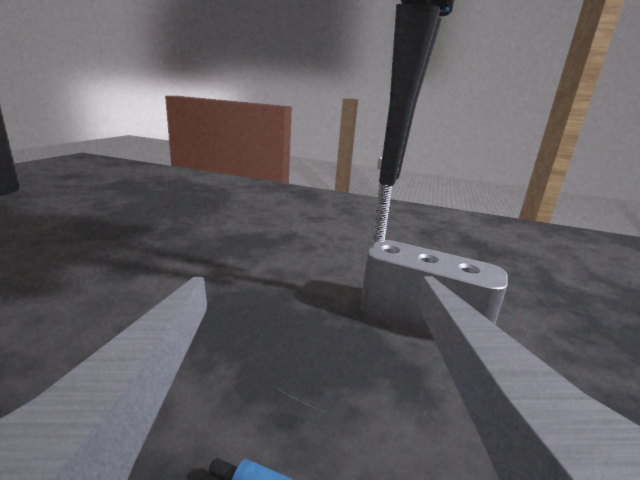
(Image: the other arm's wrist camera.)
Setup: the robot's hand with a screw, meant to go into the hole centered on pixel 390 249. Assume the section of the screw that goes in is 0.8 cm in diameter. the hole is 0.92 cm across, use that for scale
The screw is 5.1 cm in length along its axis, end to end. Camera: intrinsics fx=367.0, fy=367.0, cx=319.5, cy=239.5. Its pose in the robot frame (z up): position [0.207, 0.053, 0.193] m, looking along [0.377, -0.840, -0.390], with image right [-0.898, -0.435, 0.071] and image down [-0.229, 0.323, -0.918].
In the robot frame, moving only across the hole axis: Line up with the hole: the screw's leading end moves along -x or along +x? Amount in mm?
-x, 8 mm
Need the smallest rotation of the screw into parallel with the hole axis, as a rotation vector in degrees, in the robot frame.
[0, -1, 0]
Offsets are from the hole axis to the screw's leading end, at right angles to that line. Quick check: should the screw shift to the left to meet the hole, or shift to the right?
It should shift to the right.
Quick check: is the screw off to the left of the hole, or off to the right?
It's off to the left.
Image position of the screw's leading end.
(378, 239)
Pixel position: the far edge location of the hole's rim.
(391, 246)
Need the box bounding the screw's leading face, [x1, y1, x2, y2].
[372, 237, 384, 242]
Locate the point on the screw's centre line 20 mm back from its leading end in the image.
(382, 210)
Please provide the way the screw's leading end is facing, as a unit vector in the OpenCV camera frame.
[-0.05, 0.92, 0.39]
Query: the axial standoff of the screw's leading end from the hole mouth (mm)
5 mm
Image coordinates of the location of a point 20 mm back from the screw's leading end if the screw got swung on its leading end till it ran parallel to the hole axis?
(382, 210)
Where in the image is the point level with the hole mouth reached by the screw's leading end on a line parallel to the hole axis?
(377, 247)
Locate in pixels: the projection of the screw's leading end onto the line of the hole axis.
(391, 242)
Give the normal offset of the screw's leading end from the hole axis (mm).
8 mm
